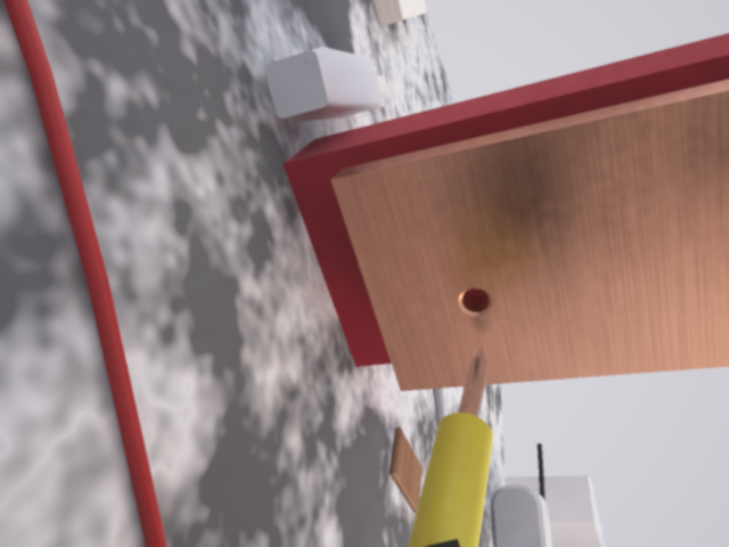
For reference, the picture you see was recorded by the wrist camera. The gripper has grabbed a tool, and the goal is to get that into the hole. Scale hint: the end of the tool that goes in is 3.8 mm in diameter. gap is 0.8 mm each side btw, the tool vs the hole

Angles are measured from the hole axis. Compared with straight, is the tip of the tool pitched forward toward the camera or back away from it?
The tip is pitched forward toward the camera.
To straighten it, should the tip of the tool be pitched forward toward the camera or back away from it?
The tip should be pitched back away from the camera.
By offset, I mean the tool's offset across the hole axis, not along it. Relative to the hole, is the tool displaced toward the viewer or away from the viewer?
Away from the viewer
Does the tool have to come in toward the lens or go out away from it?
in
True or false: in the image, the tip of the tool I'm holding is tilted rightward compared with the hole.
True
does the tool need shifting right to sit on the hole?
no
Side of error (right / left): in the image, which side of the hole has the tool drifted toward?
Right
